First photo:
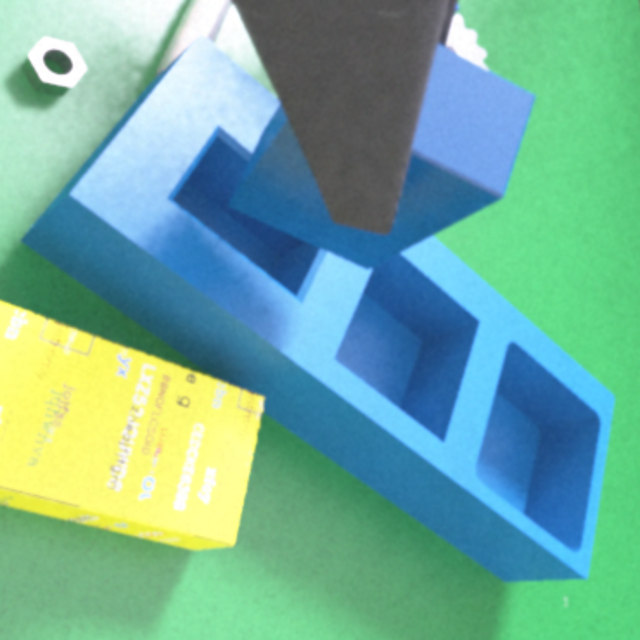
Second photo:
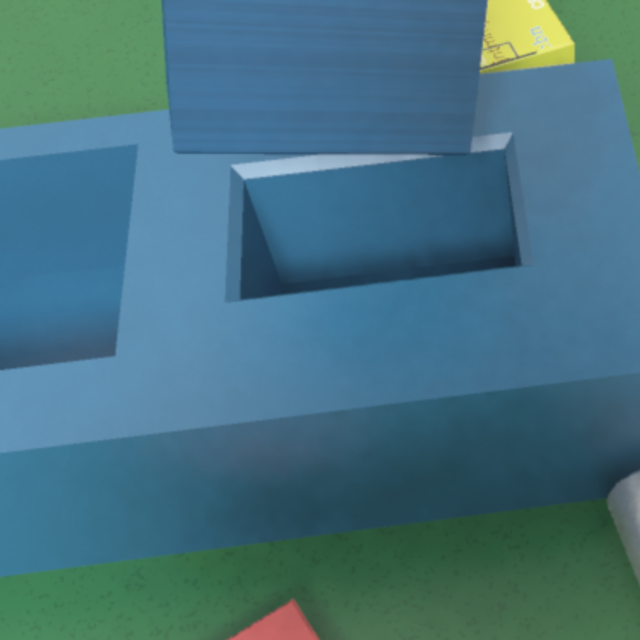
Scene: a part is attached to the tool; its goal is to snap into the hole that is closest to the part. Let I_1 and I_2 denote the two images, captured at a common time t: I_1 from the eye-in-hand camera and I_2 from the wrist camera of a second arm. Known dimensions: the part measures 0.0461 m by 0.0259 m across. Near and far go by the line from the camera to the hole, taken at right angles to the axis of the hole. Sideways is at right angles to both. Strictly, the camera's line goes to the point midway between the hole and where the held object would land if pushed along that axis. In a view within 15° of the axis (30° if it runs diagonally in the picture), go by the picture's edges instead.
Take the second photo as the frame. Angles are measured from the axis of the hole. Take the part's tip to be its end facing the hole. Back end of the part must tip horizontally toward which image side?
Left

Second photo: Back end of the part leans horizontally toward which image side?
Right

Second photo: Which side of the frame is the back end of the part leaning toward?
Right

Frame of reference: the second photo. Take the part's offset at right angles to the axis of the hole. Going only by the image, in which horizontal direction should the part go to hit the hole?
Rightward

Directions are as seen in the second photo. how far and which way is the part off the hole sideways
6.0 mm left

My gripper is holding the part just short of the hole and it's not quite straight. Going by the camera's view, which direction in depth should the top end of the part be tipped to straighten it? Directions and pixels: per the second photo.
Toward the camera

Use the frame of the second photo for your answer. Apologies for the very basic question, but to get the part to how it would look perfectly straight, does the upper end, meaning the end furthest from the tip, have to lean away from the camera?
No

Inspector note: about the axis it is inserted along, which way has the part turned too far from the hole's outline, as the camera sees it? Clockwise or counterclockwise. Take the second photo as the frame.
counterclockwise

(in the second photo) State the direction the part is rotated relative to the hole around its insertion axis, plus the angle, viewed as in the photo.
counterclockwise, 9°
